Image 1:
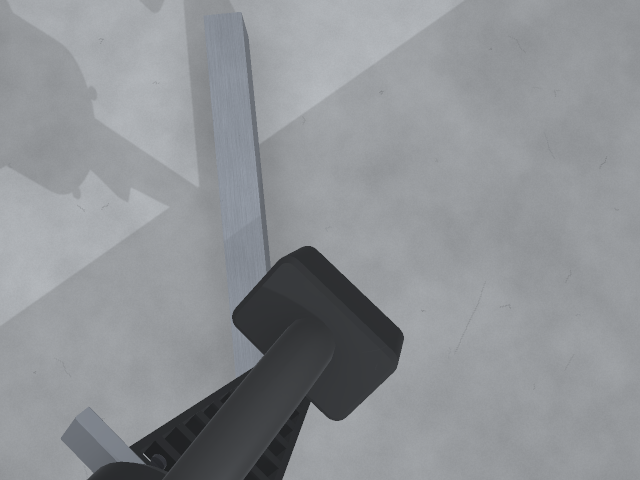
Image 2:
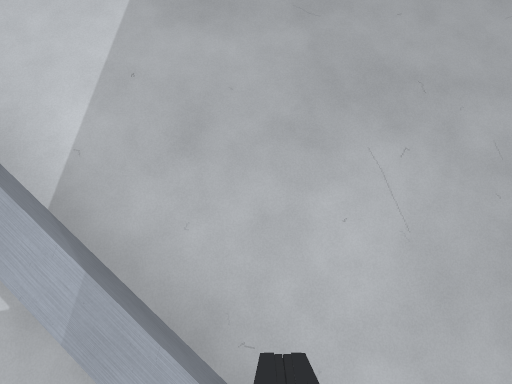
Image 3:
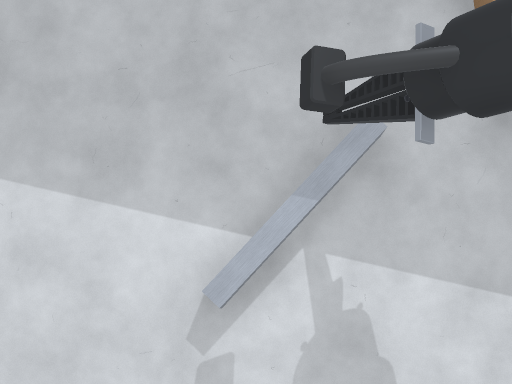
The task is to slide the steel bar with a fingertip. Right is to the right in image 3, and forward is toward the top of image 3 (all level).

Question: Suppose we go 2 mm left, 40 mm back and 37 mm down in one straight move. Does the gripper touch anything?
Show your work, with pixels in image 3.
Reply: Path of the gripper's tip: [325, 116] to [320, 169]
Height above the table: 46 mm to 9 mm
After 30 mm, a finger hits the steel bar at [330, 153].
Answer: Yes.
